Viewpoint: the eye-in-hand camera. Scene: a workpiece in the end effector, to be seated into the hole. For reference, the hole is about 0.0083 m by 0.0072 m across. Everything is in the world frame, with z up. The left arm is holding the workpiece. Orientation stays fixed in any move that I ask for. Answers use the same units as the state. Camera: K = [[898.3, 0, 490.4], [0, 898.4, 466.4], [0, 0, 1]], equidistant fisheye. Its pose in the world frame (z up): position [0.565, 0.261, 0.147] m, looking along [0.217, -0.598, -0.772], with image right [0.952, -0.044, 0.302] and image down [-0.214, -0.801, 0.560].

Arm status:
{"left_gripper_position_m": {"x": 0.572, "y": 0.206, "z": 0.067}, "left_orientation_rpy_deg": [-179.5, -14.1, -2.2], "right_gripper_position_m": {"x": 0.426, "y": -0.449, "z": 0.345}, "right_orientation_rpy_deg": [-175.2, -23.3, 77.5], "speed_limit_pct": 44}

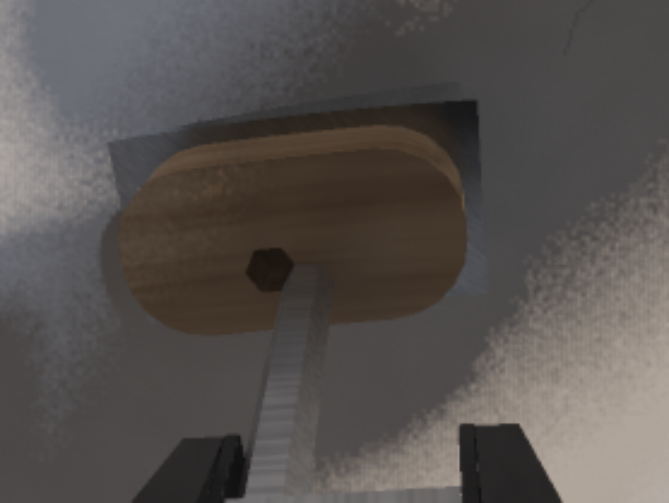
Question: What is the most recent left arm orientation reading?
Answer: [-179.5, -14.1, -2.2]
